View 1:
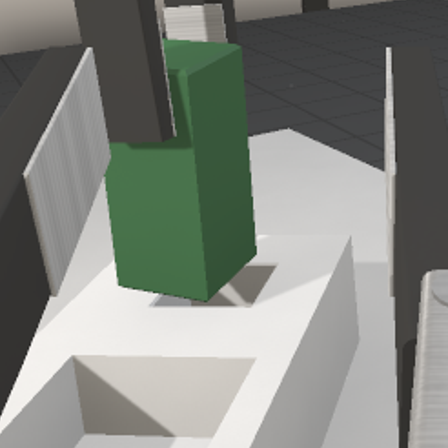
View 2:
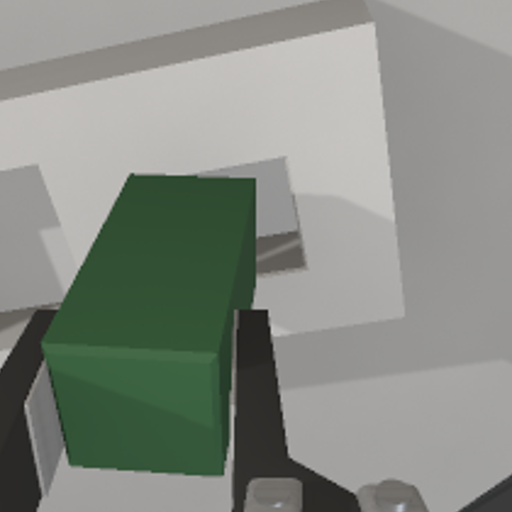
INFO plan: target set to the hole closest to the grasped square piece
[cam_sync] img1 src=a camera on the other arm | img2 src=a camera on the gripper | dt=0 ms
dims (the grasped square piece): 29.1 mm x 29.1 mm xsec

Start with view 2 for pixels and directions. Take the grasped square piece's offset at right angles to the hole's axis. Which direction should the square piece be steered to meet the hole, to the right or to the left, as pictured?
It should be steered to the right.
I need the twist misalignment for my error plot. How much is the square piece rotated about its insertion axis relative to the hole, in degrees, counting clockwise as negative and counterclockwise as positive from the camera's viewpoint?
-12°
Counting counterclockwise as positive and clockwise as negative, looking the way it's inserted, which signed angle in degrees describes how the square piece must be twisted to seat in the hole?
12°
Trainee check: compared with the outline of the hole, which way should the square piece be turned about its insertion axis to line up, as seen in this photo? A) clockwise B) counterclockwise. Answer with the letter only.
B
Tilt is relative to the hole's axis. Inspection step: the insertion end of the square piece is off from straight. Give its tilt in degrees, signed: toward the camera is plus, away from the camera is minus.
4°
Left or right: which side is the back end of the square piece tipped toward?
Left
